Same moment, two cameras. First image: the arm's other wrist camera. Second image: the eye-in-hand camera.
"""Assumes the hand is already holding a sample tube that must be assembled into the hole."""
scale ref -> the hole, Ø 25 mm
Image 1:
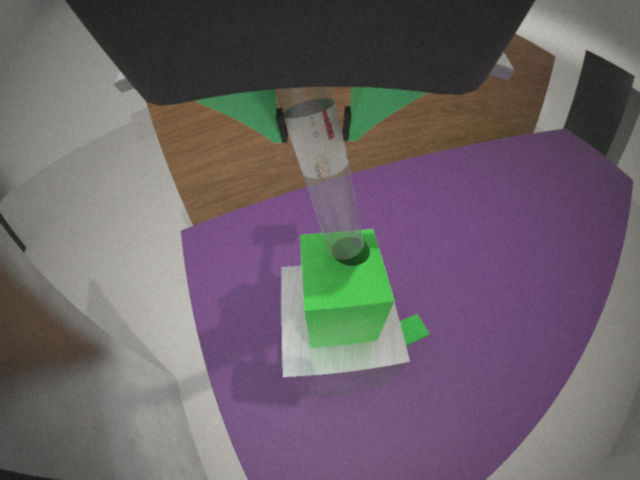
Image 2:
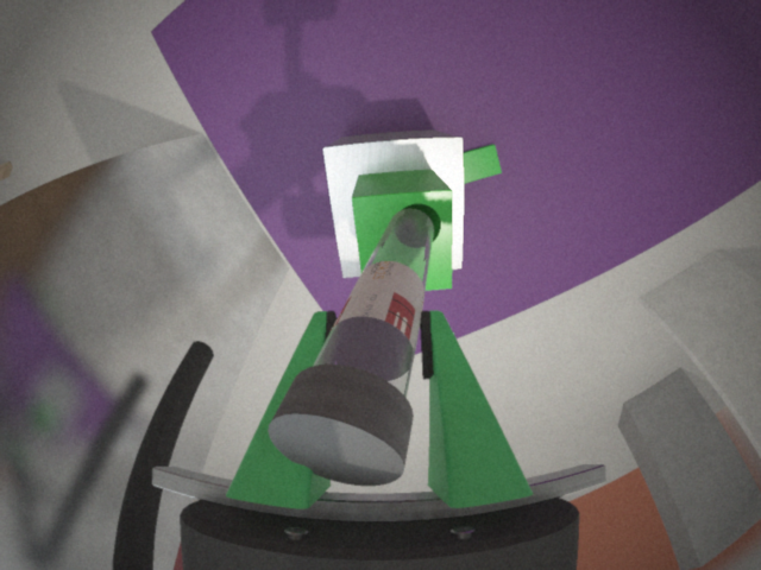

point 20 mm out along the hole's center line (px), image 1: (353, 228)
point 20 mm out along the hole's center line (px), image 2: (422, 241)
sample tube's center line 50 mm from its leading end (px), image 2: (395, 276)
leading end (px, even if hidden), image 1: (345, 246)
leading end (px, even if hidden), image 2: (411, 229)
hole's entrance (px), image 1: (351, 250)
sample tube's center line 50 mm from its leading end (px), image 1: (329, 182)
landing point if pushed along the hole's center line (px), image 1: (345, 250)
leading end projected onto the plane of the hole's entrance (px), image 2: (410, 226)
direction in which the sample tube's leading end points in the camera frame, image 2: [0.20, -0.50, 0.84]
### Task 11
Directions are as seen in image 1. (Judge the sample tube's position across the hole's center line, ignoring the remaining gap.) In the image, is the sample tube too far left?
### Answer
Yes
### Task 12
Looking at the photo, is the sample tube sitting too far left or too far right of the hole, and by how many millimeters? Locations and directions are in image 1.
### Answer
Too far left, 3.8 mm
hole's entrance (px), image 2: (417, 226)
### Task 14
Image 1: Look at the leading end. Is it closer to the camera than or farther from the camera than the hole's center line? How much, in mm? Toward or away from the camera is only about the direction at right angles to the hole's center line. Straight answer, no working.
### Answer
closer, 0.6 mm
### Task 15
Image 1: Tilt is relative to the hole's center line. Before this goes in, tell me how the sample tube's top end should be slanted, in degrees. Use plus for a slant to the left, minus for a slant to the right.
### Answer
-12°
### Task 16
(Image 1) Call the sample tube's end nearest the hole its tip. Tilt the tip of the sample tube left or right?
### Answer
Left
